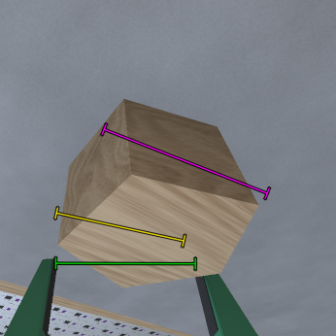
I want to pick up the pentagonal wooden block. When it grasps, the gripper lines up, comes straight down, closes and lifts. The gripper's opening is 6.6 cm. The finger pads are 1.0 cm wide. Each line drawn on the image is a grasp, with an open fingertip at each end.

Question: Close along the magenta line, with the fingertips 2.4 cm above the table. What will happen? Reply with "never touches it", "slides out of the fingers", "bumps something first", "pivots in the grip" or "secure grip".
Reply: secure grip
